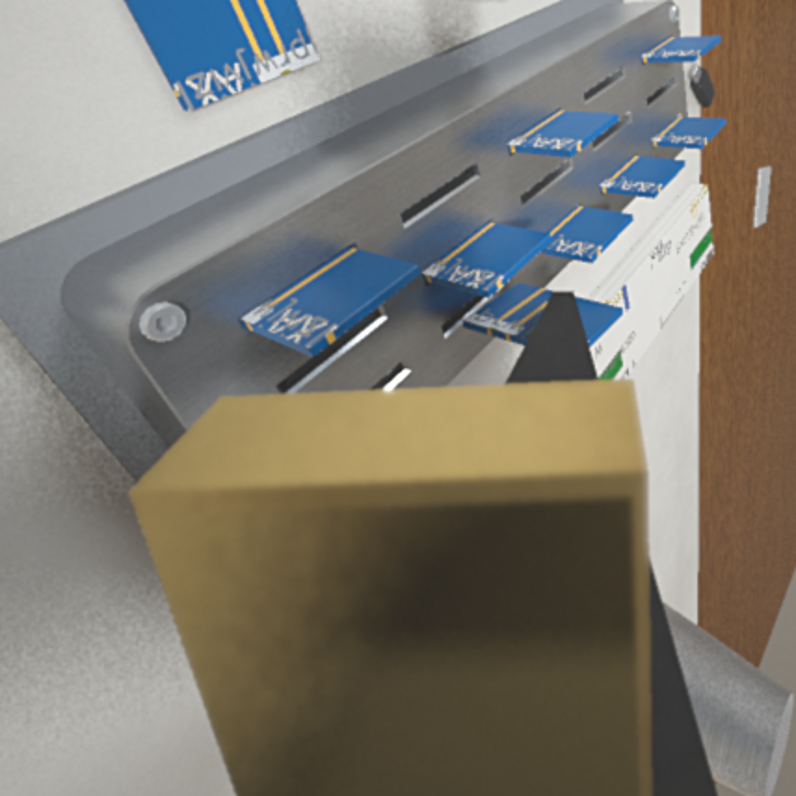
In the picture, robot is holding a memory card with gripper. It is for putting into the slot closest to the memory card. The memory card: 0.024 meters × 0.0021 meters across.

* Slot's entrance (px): (477, 301)
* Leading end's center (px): (492, 303)
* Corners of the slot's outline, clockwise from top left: (443, 326), (505, 271), (507, 278), (446, 334)
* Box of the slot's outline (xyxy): [443, 271, 507, 334]
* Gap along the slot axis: 2.5 mm
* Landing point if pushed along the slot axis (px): (485, 301)
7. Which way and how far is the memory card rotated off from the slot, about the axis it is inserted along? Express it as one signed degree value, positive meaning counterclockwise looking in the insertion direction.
-13°
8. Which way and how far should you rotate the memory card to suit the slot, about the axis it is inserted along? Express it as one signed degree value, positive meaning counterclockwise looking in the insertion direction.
+13°
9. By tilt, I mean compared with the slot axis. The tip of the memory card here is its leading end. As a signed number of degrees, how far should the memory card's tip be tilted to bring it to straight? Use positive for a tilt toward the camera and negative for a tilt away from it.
-5°
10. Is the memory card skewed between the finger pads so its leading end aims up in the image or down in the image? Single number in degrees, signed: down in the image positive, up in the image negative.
-2
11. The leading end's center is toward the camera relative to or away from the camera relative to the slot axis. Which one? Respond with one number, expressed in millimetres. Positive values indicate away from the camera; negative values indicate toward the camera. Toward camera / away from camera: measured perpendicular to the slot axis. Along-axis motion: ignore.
2.9
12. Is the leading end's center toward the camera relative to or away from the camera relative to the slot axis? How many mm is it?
Away, 2.9 mm
